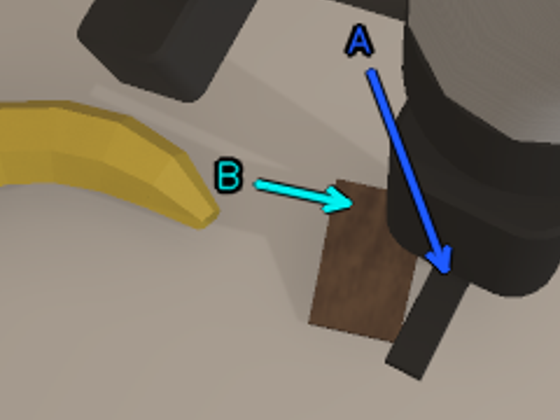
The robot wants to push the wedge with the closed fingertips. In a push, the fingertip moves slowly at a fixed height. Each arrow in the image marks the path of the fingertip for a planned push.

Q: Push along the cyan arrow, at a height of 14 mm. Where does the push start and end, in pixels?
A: From (258, 184) to (346, 203)

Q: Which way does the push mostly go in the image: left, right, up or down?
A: right

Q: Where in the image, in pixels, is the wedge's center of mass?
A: (371, 248)

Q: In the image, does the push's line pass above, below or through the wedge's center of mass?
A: Above it

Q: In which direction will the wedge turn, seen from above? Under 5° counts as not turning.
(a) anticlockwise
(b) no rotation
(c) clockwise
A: c
